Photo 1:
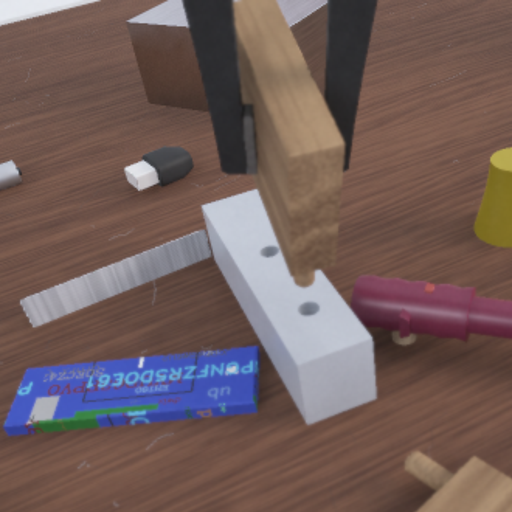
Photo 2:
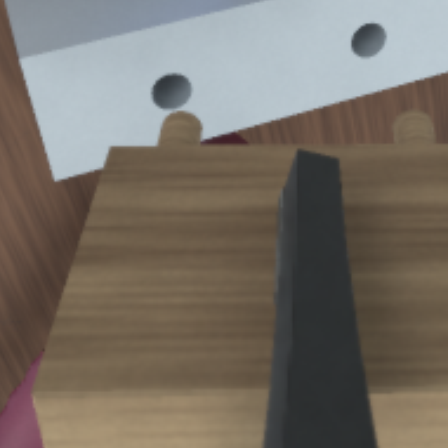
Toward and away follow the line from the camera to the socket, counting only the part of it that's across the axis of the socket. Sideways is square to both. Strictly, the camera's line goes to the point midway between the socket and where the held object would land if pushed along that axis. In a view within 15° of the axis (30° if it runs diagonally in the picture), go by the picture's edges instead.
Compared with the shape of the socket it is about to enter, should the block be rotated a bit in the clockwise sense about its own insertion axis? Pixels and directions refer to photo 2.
No
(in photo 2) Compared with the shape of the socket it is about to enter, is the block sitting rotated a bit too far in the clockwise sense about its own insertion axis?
Yes
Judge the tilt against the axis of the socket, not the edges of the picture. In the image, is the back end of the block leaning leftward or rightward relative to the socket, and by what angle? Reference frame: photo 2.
Leftward, 18°
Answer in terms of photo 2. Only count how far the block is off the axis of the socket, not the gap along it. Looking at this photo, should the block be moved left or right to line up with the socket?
It should be moved right.
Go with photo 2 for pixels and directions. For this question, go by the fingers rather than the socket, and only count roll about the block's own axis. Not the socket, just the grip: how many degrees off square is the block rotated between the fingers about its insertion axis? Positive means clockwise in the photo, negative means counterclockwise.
-16°
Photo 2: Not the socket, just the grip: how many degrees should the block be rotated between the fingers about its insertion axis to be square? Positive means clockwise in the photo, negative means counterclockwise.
16°
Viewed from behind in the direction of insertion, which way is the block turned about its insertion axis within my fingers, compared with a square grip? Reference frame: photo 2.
Anticlockwise
